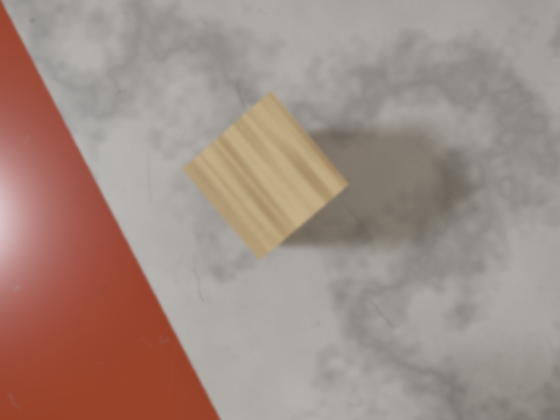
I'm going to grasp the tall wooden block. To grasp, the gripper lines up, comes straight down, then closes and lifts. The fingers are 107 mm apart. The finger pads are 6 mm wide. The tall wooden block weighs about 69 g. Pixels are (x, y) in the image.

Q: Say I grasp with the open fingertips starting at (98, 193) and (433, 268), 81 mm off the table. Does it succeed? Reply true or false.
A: false
